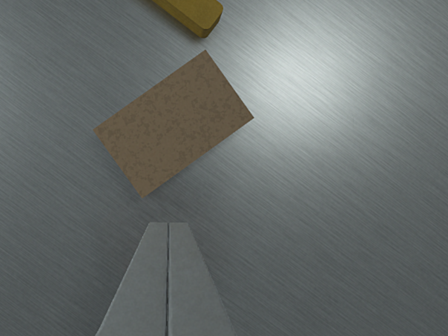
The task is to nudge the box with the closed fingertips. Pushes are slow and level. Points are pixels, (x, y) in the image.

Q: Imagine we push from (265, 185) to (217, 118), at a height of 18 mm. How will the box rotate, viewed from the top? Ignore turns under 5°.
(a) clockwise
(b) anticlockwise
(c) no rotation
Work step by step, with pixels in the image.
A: In the image, it goes mostly up.
The center of mass is at (173, 125).
The push's line passes right of the center of mass.
Pushing up, right of the center of mass, turns it counterclockwise.
Answer: b
